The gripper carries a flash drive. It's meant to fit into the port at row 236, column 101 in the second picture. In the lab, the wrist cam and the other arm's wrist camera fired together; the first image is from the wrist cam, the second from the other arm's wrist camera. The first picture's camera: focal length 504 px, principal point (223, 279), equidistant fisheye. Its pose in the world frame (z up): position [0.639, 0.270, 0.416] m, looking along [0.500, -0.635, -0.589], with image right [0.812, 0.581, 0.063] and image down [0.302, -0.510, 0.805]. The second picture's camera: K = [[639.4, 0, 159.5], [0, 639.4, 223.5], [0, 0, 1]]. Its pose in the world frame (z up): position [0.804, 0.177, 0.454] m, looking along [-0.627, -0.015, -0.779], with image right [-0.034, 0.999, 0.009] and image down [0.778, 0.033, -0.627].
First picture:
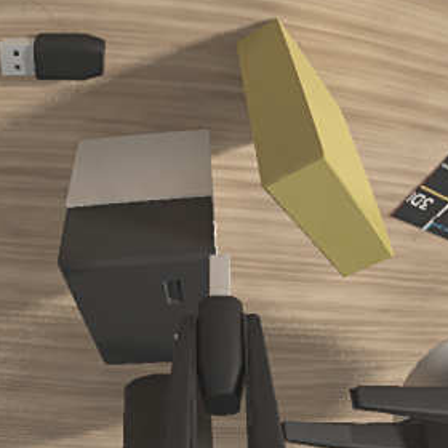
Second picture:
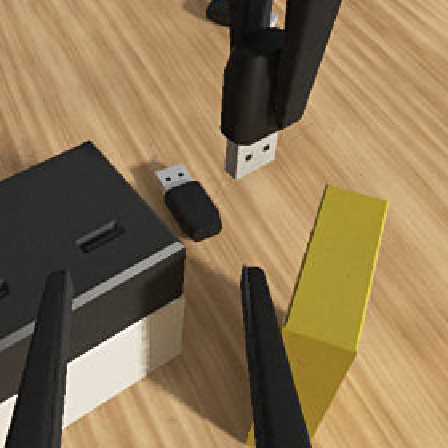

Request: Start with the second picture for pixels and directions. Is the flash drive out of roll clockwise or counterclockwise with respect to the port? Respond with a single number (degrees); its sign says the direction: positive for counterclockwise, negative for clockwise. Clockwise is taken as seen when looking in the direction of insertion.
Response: 0

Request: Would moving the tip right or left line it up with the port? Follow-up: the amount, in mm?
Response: Left, 36 mm
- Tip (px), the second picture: (249, 165)
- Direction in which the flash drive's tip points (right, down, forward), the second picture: [0.02, 0.66, 0.75]
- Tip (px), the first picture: (220, 270)

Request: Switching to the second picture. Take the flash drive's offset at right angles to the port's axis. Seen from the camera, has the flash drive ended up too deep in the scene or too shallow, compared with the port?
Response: Too deep

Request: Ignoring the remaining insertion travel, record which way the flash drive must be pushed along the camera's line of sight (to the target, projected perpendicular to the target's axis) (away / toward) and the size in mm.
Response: Toward, 9 mm
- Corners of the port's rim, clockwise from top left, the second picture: (74, 241), (116, 219), (126, 231), (84, 254)
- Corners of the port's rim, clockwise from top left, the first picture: (163, 281), (179, 280), (183, 302), (168, 303)
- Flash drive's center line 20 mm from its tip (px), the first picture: (221, 345)
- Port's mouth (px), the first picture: (173, 292)
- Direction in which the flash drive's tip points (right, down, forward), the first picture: [-0.01, -0.81, 0.59]
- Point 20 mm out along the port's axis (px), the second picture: (95, 182)
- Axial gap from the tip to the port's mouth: 18 mm

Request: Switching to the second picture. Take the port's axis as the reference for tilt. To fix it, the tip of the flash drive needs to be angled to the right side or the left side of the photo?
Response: It needs to be angled to the left side.

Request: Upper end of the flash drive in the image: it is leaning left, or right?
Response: left
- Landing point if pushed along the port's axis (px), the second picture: (241, 214)
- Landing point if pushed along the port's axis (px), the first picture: (216, 213)

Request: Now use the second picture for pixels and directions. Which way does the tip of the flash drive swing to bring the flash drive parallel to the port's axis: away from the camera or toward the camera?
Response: Away
